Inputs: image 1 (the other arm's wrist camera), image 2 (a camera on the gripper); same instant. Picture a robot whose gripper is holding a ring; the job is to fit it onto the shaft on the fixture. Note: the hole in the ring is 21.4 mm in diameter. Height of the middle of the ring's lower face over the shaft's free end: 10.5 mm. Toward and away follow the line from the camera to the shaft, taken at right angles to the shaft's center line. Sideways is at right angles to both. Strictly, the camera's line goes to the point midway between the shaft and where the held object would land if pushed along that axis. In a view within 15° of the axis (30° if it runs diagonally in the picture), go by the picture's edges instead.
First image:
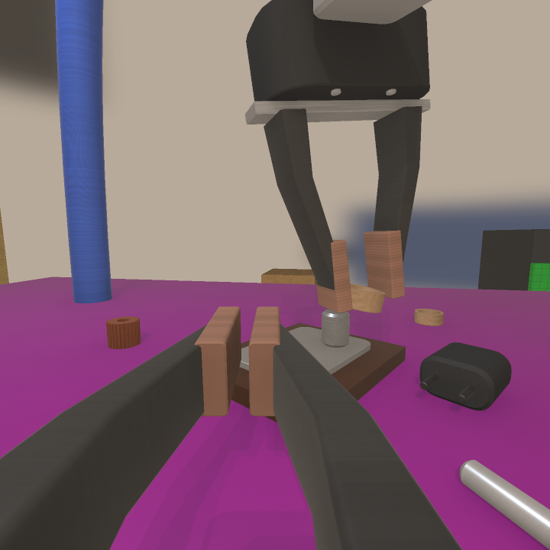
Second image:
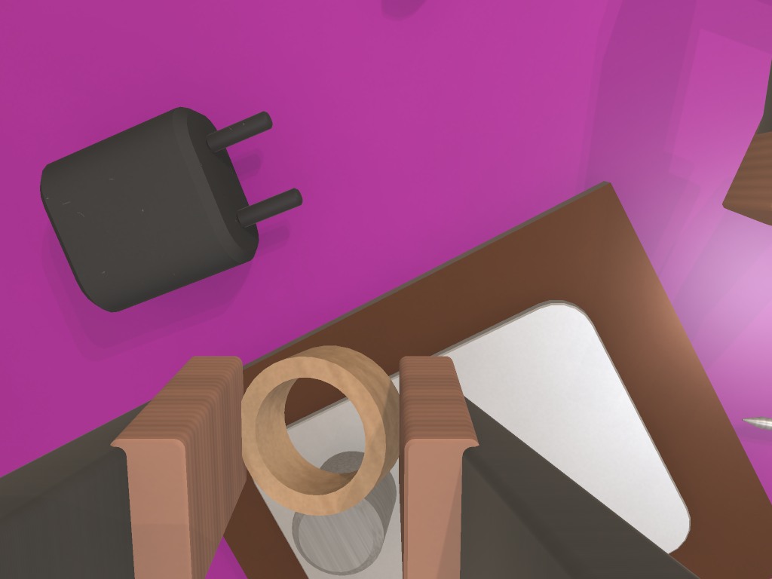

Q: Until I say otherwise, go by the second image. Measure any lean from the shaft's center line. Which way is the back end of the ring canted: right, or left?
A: It's canted left.
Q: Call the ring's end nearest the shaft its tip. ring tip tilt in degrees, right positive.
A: 10.9
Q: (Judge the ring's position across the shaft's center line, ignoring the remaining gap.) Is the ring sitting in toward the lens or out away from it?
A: in
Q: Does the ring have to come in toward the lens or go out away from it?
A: out
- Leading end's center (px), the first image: (358, 306)
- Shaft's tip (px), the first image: (335, 311)
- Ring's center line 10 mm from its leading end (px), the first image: (361, 291)
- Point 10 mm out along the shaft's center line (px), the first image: (336, 297)
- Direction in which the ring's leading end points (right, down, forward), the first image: [-0.19, 0.97, 0.14]
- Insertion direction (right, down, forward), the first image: [0.00, 0.99, 0.14]
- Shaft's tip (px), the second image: (335, 536)
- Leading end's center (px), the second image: (334, 419)
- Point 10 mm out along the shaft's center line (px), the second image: (325, 561)
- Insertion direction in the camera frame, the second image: [0.14, -0.17, 0.97]
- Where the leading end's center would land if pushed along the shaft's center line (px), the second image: (345, 401)
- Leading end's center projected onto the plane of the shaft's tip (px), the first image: (357, 322)
